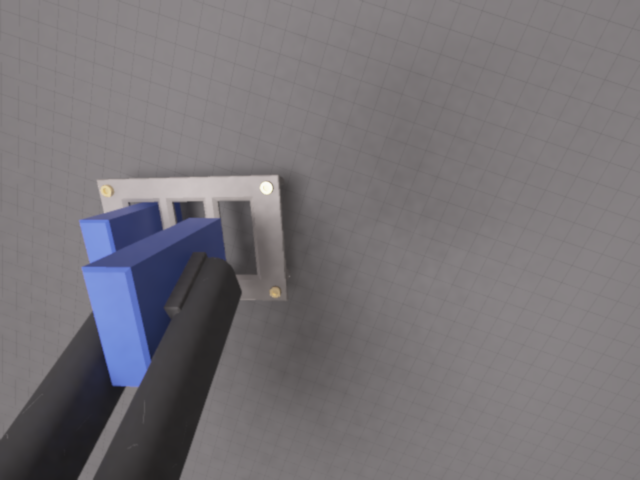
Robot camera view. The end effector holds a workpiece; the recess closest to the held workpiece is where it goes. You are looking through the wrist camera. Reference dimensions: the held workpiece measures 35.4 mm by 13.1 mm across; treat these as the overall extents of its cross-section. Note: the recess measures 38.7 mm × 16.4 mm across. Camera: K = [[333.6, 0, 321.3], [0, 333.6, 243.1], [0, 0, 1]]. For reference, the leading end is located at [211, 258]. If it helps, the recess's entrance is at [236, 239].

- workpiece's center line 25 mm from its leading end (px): [181, 282]
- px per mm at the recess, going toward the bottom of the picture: 1.9
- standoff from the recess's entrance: 26 mm
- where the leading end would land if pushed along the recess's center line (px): [234, 240]
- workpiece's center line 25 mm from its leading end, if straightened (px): [181, 282]
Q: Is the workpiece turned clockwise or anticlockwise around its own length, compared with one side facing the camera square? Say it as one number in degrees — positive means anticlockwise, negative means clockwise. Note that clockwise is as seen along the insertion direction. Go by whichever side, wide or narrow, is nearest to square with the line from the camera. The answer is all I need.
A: -36
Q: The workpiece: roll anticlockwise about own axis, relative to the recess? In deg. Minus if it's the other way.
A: 0
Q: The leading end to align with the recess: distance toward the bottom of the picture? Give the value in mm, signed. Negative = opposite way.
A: 0
